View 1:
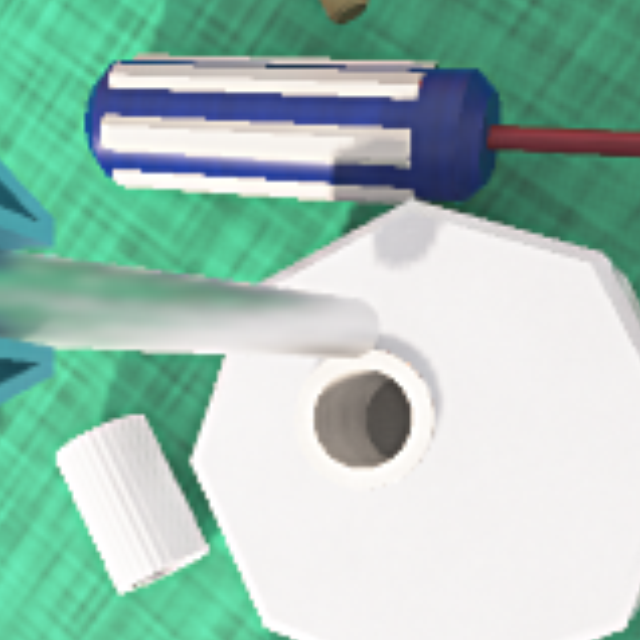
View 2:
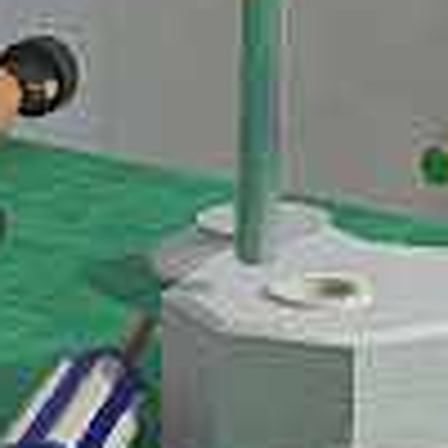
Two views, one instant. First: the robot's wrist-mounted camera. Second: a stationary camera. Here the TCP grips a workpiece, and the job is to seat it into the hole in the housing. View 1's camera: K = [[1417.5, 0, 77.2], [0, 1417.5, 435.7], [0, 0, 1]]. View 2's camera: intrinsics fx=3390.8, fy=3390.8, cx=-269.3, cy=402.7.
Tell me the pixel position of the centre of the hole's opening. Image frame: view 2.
(320, 288)

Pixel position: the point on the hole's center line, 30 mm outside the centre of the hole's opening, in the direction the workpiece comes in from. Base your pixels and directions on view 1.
(299, 417)

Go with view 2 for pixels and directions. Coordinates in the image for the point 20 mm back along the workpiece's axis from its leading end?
(259, 163)

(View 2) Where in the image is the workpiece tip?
(256, 257)

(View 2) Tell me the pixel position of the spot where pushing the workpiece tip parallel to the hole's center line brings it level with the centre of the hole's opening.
(256, 287)

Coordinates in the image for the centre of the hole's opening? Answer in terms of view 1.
(362, 418)

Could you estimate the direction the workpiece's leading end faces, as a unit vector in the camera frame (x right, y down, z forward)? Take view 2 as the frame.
[0.04, 0.91, 0.42]

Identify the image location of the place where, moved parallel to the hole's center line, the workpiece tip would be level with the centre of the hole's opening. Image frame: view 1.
(362, 330)

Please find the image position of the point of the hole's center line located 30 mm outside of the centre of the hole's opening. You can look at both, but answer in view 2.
(322, 141)

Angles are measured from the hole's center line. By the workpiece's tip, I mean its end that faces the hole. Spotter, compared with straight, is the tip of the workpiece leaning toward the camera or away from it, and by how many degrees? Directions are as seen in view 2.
Away from the camera, 7°

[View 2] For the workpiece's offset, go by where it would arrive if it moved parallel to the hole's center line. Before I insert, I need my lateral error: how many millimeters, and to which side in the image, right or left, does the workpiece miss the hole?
12.6 mm, left

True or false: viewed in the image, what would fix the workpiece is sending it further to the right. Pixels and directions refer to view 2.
True

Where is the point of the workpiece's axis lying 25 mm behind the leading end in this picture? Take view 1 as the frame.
(274, 321)

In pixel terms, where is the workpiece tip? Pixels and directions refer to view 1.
(350, 328)

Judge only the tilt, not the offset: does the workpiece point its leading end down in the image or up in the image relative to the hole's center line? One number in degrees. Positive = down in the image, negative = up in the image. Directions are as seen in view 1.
-1
